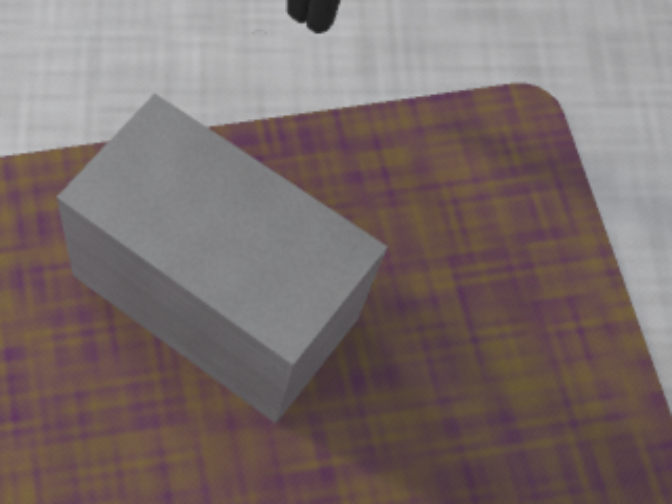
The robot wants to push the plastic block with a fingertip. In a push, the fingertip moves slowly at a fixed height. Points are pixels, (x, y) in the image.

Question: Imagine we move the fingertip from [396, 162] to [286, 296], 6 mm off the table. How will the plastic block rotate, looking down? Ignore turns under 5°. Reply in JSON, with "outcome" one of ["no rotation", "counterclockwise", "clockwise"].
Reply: {"outcome": "clockwise"}
